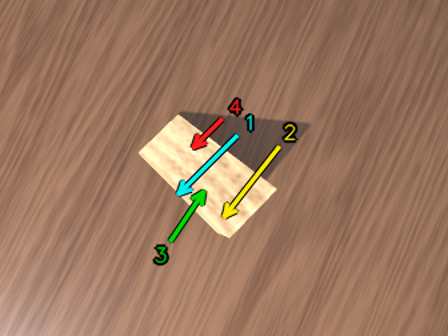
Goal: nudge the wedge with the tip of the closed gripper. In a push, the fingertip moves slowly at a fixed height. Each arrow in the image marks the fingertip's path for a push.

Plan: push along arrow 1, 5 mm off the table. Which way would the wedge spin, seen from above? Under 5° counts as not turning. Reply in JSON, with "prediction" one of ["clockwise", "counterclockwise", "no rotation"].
{"prediction": "counterclockwise"}
